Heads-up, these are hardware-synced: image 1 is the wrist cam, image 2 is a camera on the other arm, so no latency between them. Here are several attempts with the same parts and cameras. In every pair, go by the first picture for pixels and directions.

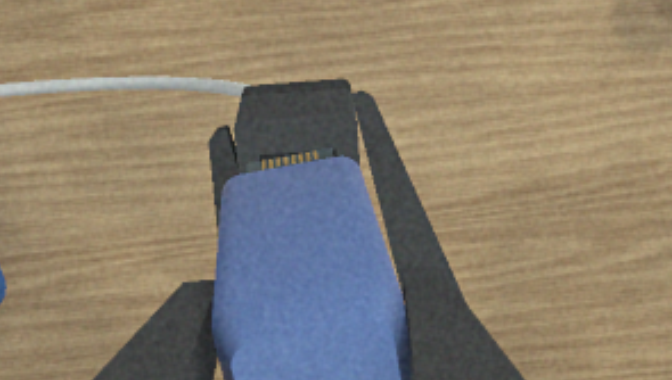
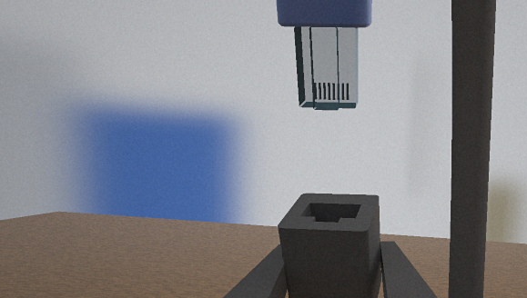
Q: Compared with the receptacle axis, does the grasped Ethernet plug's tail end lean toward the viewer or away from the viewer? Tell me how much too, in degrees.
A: 0 degrees

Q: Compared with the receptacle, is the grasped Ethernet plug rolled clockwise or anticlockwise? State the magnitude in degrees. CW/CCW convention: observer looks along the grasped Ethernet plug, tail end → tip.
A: Anticlockwise, 6 degrees

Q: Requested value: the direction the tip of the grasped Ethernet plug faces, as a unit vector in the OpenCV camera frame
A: [-0.11, -0.36, 0.93]

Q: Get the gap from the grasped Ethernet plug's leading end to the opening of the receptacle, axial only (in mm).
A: 21.5 mm

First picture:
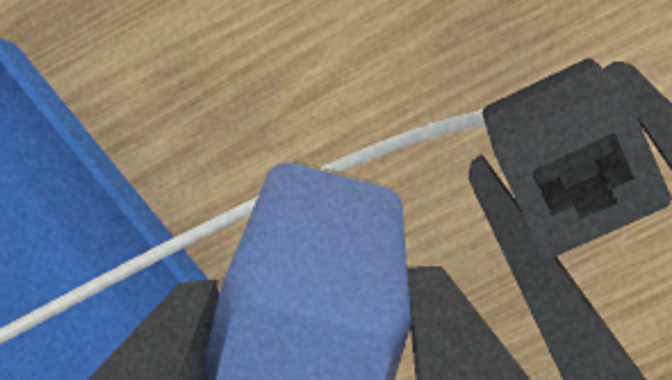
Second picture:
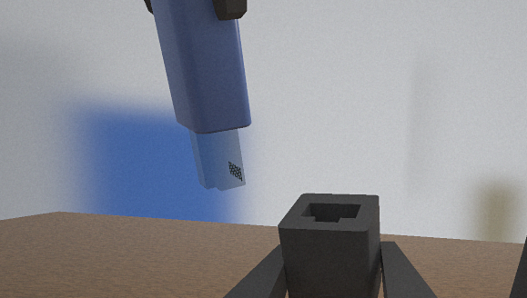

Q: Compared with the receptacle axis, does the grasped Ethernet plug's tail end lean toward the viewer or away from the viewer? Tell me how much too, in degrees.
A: Toward, 1 degree

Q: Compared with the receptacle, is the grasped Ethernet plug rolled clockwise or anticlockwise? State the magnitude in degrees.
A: Clockwise, 42 degrees

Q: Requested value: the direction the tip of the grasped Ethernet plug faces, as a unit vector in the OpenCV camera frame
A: [0.01, -0.30, 0.95]

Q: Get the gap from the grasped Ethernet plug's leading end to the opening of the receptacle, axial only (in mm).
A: 1.0 mm

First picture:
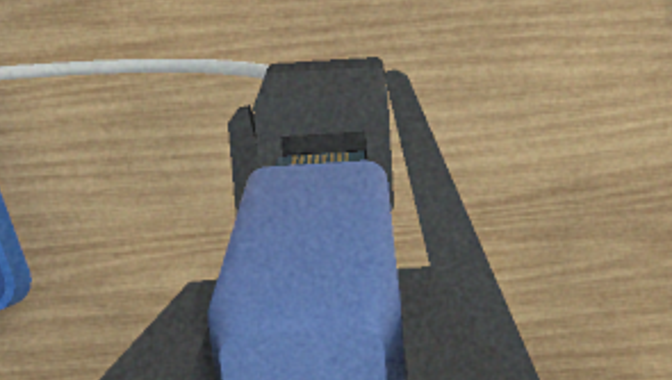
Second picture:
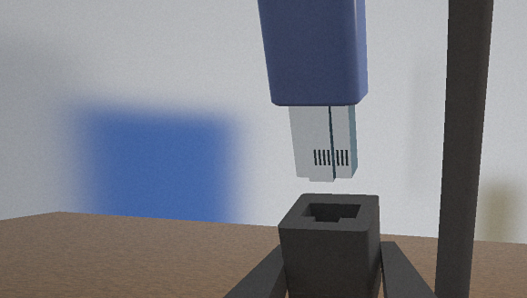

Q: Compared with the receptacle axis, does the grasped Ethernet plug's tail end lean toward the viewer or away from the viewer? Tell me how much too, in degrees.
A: 0 degrees

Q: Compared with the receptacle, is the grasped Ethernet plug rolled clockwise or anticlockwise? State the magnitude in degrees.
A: 0 degrees

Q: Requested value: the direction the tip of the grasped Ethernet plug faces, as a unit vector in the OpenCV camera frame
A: [-0.02, -0.36, 0.93]

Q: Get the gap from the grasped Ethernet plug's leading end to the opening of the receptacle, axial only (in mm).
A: 8.7 mm

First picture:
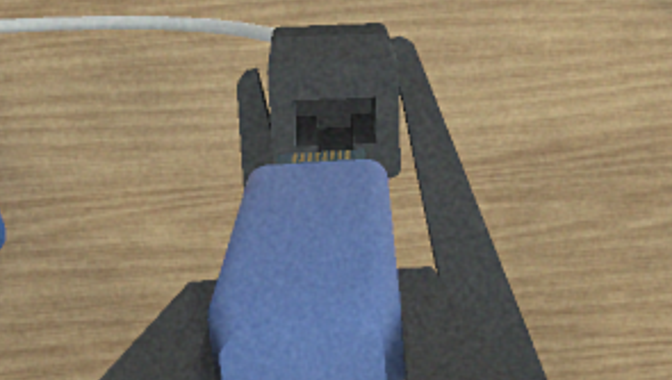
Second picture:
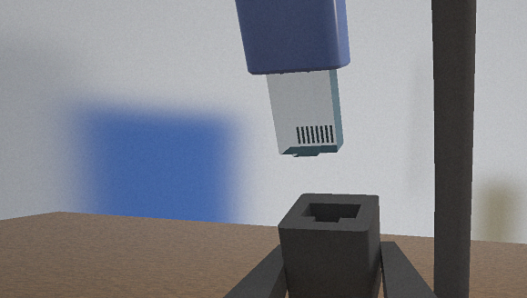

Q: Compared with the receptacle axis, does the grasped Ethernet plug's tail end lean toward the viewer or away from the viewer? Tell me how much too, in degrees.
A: Toward, 2 degrees

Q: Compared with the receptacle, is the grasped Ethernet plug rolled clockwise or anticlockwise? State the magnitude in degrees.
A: Anticlockwise, 2 degrees

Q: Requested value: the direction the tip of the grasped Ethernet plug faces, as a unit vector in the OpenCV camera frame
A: [-0.02, -0.37, 0.93]

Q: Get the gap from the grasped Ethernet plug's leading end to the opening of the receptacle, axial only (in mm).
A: 14.5 mm

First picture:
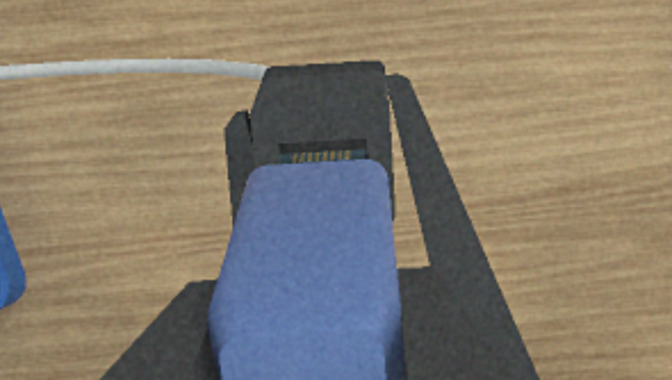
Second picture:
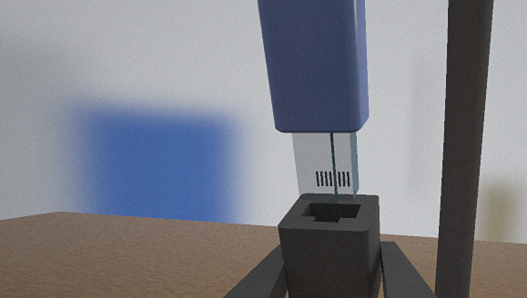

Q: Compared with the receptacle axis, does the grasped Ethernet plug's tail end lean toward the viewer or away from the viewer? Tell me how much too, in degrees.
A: 0 degrees

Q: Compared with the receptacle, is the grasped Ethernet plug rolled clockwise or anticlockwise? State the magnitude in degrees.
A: 0 degrees

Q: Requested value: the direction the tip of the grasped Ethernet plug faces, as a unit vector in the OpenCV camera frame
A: [-0.02, -0.37, 0.93]

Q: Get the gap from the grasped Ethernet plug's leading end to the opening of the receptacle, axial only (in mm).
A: 3.8 mm

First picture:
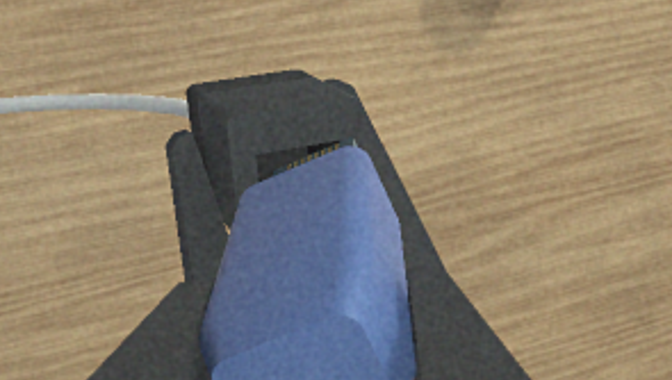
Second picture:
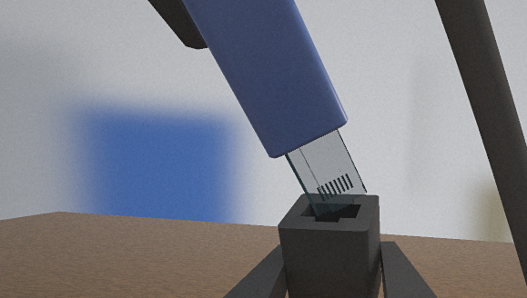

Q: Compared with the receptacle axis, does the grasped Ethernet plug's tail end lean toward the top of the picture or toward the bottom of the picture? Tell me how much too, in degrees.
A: Down, 3 degrees

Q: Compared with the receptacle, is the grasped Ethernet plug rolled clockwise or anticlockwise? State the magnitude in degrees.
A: Anticlockwise, 20 degrees

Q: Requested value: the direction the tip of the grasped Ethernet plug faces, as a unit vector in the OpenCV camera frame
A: [-0.02, -0.37, 0.93]

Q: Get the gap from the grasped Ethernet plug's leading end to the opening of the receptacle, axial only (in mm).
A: 2.5 mm
